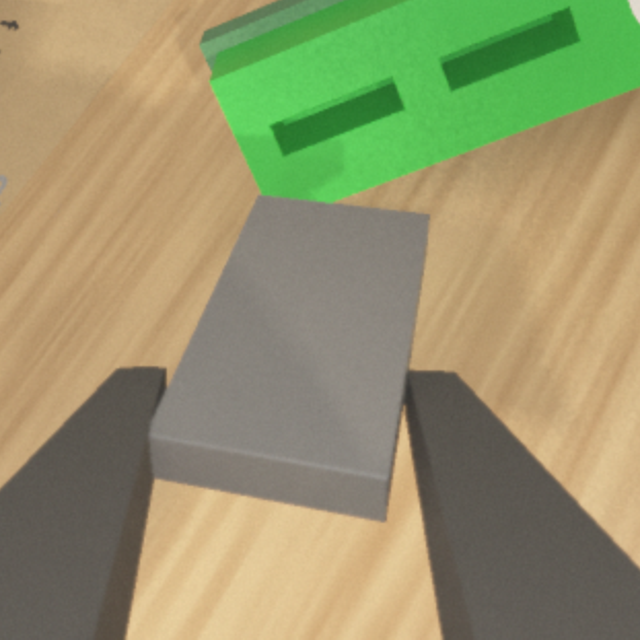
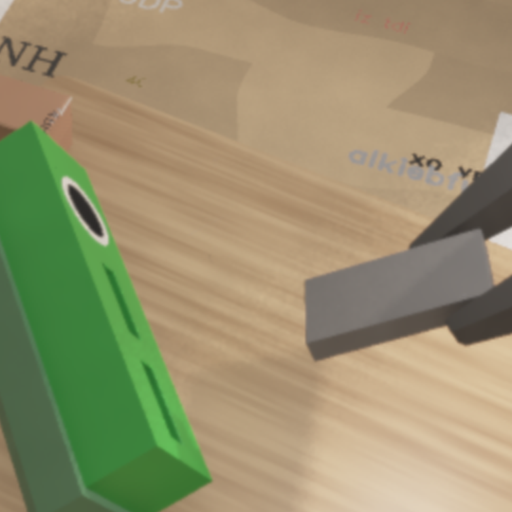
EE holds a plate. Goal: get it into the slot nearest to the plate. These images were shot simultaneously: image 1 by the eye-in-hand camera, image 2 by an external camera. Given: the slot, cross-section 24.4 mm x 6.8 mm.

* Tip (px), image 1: [342, 222]
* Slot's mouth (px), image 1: [337, 117]
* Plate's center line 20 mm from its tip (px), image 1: [314, 313]
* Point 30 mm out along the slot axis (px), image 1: [346, 180]
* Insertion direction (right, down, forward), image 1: [0.02, -0.35, 0.94]
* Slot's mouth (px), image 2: [161, 401]
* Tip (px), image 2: [309, 320]
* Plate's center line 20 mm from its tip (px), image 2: [387, 298]
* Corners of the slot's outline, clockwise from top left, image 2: [140, 358], [152, 367], [183, 444], [171, 436]
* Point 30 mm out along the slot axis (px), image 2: [260, 342]
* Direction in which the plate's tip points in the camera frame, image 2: [-0.90, 0.28, 0.33]
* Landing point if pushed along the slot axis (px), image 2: [163, 406]
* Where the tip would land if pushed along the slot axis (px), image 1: [329, 121]
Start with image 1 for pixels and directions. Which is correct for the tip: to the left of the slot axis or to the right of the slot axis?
Left
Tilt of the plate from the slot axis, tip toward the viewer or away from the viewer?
Toward
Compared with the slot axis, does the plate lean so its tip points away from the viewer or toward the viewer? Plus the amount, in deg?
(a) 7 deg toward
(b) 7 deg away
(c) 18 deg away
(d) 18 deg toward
a
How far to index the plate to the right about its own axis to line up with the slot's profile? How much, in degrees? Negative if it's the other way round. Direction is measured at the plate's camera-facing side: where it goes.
-23
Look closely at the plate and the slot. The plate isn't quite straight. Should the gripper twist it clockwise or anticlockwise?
anticlockwise
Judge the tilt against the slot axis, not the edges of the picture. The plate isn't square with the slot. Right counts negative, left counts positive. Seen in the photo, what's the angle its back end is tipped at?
14°
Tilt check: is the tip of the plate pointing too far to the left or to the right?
right
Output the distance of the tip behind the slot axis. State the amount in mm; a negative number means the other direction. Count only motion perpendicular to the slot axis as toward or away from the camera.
1
